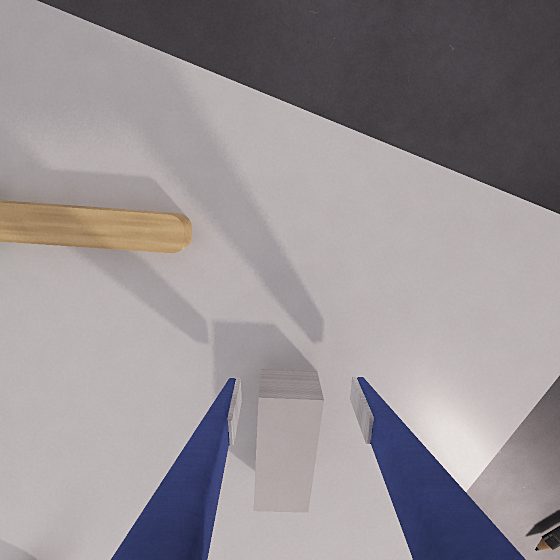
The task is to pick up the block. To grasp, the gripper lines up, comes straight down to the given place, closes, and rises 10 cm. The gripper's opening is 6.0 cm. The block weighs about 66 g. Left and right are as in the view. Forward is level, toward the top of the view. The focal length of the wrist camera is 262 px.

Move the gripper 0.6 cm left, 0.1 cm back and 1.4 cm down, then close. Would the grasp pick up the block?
Yes.

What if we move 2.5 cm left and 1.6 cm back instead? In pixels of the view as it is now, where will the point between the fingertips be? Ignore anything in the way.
[251, 411]
